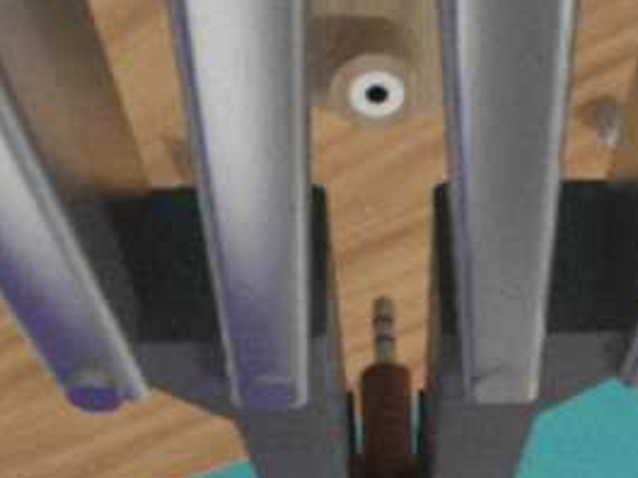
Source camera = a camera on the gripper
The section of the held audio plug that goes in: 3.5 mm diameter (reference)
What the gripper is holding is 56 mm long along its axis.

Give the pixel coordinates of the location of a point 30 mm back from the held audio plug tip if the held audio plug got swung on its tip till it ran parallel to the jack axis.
(388, 471)

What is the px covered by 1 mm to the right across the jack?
5.7

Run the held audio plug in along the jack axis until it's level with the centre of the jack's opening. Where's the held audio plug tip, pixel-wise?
(377, 94)

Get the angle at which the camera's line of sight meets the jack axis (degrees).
42 degrees

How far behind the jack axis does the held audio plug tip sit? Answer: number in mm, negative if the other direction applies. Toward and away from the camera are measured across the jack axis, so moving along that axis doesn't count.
0.0

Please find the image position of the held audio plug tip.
(383, 300)

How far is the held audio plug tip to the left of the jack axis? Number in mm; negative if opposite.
0.0

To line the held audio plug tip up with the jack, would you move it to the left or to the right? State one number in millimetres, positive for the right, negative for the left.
0.0

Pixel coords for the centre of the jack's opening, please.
(377, 94)
